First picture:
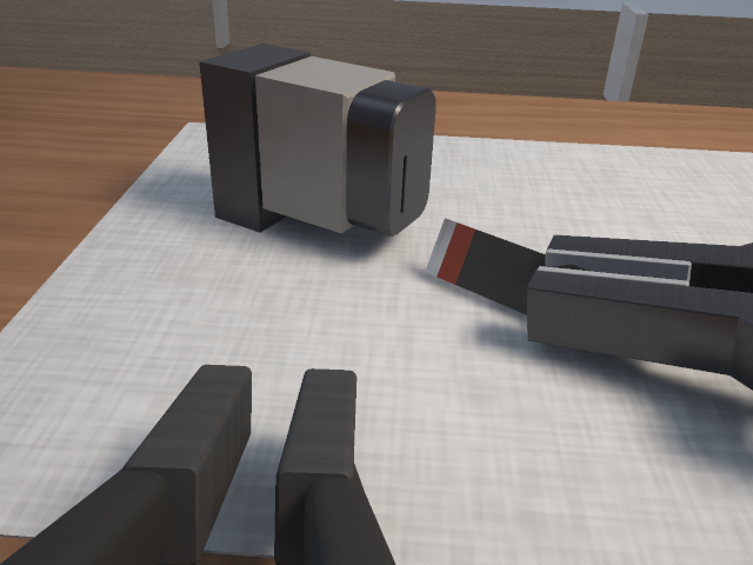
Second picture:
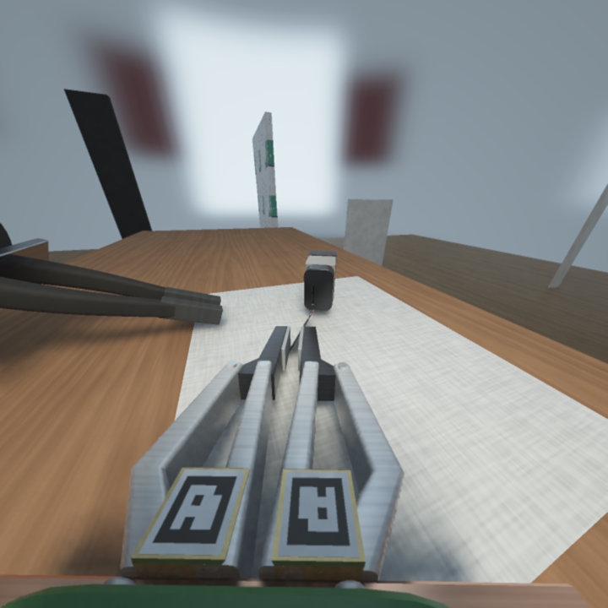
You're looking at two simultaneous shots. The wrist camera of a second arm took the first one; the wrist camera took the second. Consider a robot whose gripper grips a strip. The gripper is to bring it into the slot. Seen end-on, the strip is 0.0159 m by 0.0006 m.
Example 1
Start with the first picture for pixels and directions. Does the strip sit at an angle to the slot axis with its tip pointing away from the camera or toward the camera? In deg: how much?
away, 7.6 degrees
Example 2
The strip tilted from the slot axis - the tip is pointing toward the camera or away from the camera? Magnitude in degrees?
away, 7.6 degrees
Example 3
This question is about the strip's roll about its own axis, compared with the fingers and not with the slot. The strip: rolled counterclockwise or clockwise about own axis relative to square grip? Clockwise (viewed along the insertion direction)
clockwise
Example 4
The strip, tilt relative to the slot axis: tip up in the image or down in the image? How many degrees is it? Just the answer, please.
up, 3.6 degrees
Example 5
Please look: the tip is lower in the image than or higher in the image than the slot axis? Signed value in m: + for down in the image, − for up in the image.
0.0134
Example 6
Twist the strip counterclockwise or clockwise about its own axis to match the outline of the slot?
counterclockwise
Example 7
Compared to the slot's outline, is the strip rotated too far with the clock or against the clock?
with
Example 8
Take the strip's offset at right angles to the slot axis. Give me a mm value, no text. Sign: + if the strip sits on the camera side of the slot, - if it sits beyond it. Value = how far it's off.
-5.7
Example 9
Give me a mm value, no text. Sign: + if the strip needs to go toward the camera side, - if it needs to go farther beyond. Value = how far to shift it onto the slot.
5.7
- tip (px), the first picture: [435, 245]
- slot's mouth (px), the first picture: [403, 185]
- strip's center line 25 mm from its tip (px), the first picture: [515, 276]
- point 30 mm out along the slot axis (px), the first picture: [506, 213]
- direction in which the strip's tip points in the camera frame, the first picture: [-0.78, -0.35, 0.53]
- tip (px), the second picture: [309, 316]
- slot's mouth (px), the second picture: [312, 295]
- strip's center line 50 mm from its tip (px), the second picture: [289, 351]
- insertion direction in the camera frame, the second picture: [0.11, -0.47, 0.88]
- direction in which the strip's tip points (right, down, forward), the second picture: [0.26, -0.44, 0.86]
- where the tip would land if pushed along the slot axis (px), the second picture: [310, 310]
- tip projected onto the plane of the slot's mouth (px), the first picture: [398, 233]
